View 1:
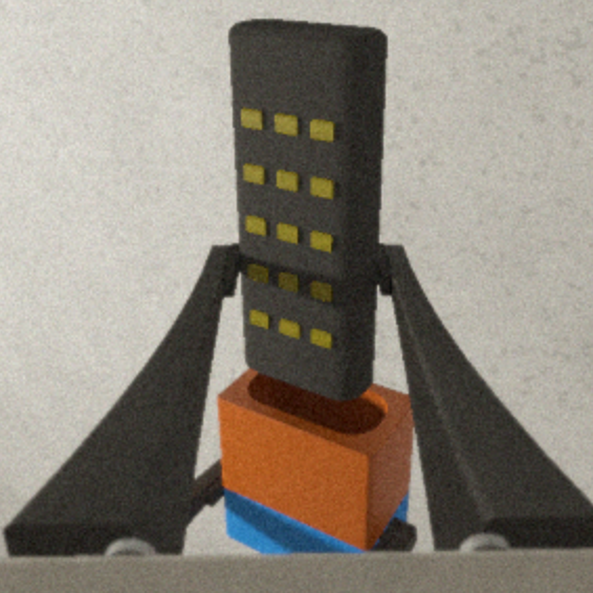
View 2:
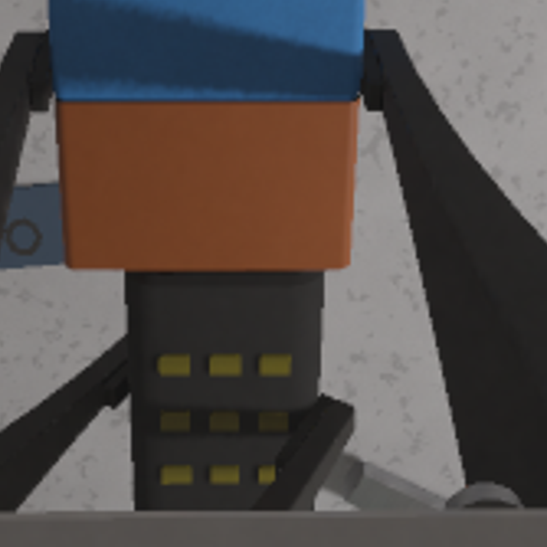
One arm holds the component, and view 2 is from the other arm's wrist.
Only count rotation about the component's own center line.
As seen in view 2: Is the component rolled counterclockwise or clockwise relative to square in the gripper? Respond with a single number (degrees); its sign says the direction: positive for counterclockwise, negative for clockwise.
31.0
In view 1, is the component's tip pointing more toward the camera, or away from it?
away
